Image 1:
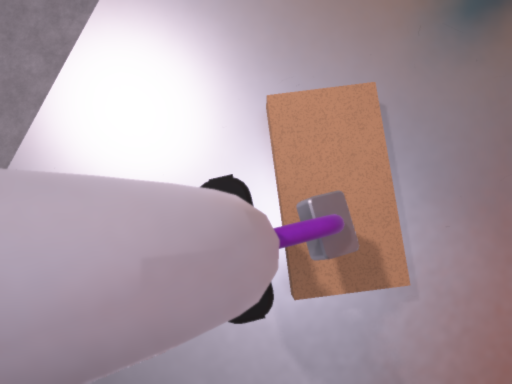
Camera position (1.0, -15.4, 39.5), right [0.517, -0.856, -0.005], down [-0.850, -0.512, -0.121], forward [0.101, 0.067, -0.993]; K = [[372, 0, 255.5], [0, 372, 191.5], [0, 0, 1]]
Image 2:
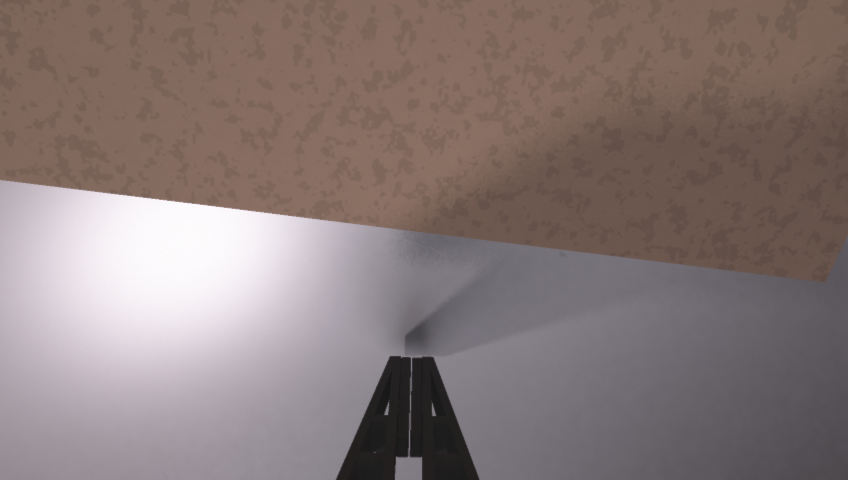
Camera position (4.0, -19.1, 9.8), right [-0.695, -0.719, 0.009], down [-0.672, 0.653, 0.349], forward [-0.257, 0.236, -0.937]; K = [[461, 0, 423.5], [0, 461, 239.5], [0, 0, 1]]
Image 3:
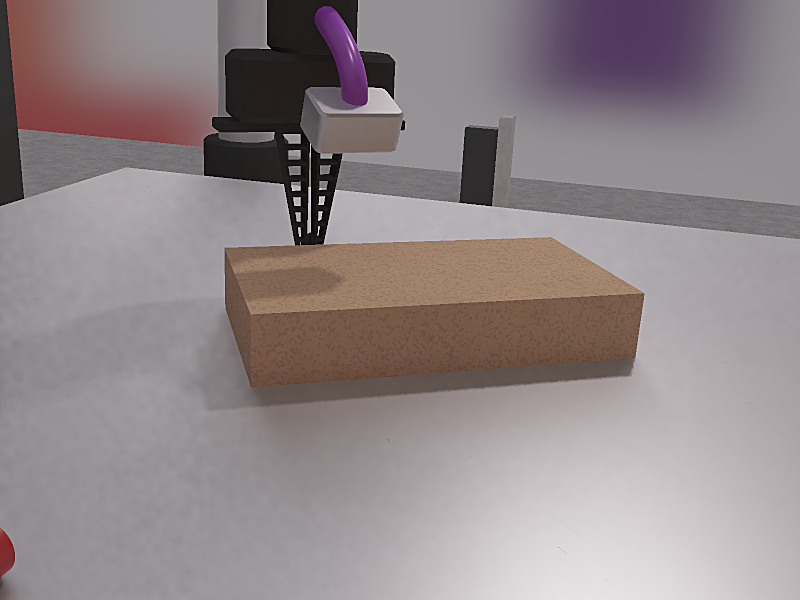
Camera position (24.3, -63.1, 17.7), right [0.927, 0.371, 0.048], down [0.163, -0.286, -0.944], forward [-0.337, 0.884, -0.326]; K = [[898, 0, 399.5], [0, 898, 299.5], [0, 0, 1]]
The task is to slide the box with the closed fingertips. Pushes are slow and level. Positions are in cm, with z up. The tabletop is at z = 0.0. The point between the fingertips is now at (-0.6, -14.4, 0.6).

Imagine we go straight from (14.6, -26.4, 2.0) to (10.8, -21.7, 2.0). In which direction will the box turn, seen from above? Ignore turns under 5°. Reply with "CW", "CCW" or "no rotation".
no rotation
